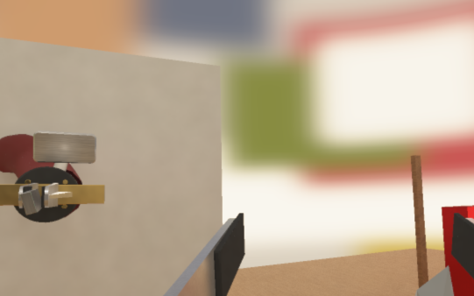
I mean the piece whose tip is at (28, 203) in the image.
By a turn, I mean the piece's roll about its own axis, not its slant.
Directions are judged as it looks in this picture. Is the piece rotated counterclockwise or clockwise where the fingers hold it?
Counterclockwise
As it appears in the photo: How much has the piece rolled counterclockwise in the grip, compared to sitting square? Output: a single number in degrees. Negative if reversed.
15.8
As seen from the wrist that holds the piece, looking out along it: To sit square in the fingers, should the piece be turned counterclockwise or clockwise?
Counterclockwise
